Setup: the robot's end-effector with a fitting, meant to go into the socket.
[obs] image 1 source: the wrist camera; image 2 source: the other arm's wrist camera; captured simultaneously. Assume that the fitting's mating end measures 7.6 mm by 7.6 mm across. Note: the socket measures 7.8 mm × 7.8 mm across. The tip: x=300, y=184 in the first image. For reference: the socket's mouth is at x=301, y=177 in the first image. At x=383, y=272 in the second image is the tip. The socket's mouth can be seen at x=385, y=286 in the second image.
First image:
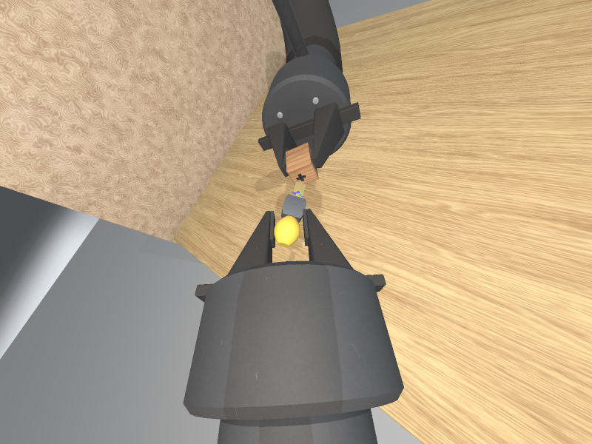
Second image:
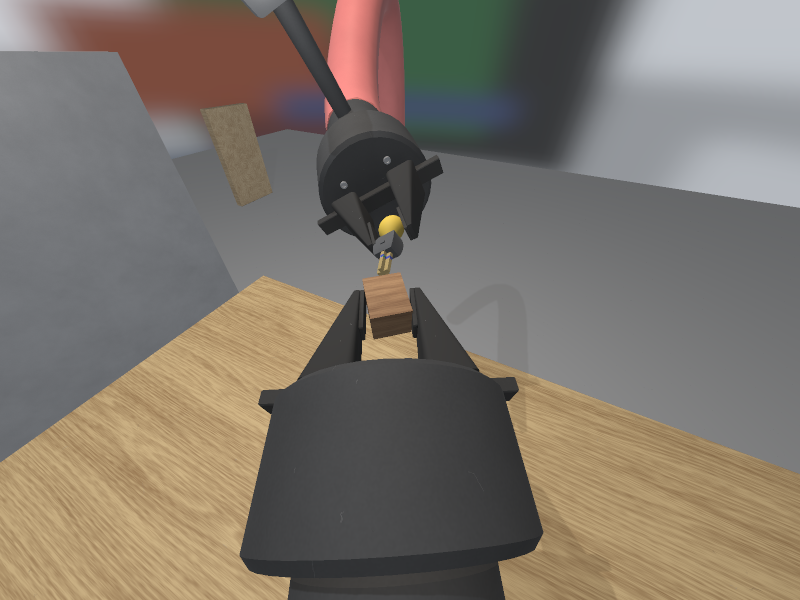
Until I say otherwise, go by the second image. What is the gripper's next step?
Swing the fitting's tail end 18° left and 4° to the near side, pivoting on its tip. Roll it 34° counterclockwise, as seen from its tail end. Move the fitting 0.5 mm left and 1.4 mm to the far side. Then guide it straight in.

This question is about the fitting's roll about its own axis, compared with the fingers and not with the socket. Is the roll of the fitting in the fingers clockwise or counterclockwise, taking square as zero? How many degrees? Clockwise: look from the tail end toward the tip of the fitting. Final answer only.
Clockwise, 10°

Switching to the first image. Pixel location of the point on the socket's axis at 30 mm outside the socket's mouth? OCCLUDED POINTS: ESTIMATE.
x=304, y=206

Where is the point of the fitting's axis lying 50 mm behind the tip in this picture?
x=283, y=244

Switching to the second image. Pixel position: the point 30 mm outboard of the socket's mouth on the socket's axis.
x=376, y=249

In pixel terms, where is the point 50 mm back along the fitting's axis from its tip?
x=393, y=220

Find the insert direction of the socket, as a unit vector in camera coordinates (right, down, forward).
[0.23, 0.77, -0.60]

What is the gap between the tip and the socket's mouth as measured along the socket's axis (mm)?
8.6 mm

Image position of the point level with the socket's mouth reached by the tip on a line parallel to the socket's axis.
x=386, y=284

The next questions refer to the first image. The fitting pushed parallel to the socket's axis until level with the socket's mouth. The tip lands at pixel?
x=299, y=176
